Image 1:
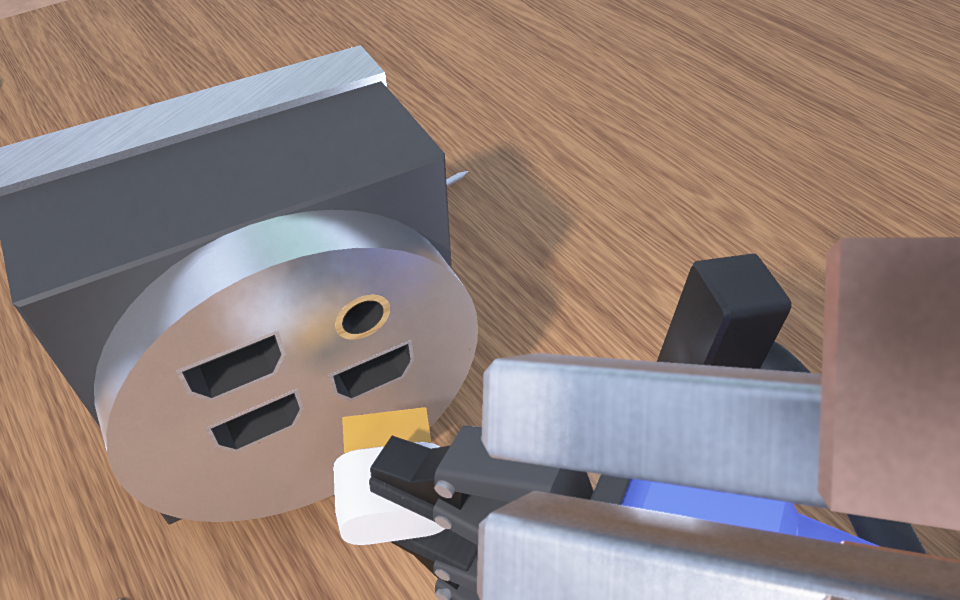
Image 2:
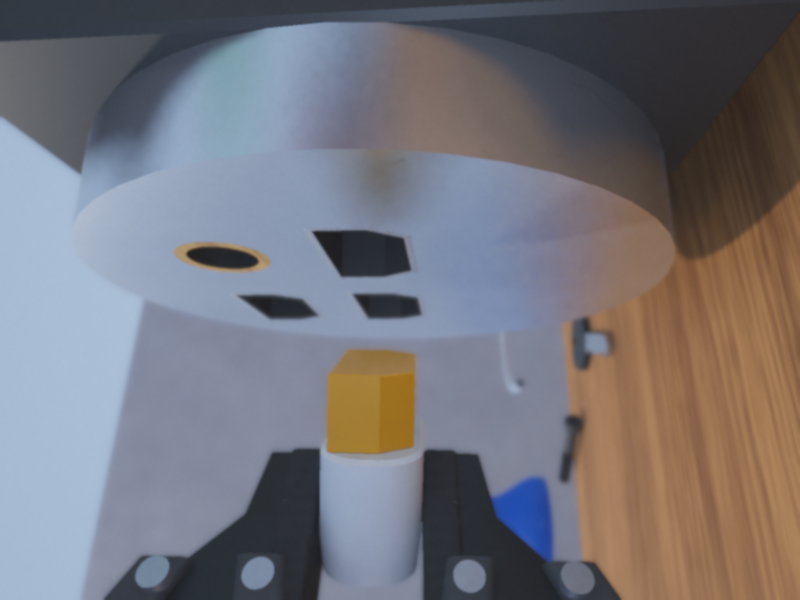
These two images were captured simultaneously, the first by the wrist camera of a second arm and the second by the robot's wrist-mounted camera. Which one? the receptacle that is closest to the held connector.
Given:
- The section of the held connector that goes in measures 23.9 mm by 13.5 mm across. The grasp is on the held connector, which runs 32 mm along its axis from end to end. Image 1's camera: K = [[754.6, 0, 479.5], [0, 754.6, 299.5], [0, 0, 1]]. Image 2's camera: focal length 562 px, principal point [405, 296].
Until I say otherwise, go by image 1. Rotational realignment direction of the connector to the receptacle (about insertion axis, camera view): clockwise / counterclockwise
counterclockwise
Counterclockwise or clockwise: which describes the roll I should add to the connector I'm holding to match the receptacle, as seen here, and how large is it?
Counterclockwise, 4°.
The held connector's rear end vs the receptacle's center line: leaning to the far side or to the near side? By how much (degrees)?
Near side, 6°
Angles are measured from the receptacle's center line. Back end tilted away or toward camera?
toward
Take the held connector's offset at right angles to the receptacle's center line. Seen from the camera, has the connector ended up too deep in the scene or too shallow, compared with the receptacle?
Too deep
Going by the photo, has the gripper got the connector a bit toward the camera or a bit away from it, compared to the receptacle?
A bit away from the camera, 1 mm.
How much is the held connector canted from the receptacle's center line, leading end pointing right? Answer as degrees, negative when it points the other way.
19
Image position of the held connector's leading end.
[385, 425]
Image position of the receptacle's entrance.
[374, 373]
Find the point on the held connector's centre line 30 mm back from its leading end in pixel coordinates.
[395, 517]
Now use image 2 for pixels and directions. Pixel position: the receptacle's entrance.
[367, 256]
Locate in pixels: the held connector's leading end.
[377, 360]
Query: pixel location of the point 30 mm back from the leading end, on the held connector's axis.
[374, 526]
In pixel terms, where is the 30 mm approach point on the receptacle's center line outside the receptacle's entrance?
[362, 431]
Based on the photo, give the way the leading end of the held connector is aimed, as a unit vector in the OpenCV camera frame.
[0.02, -1.00, -0.08]
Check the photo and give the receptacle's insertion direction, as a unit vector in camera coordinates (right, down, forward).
[0.01, -0.96, 0.26]
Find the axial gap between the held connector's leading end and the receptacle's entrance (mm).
18 mm
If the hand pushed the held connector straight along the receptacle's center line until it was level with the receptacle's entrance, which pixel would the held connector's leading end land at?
[379, 263]
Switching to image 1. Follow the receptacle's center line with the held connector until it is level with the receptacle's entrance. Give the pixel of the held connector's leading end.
[361, 382]
